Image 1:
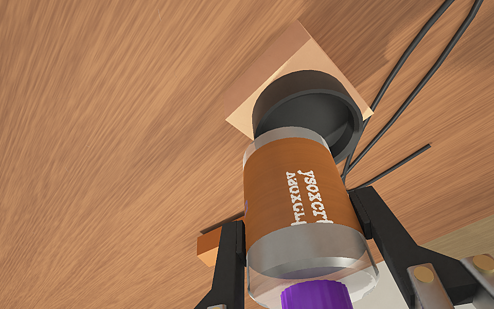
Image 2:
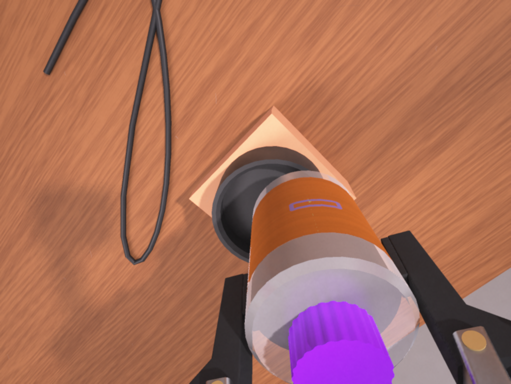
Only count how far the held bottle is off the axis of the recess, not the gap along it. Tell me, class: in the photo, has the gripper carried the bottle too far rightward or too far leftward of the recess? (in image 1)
It has carried it too far leftward.
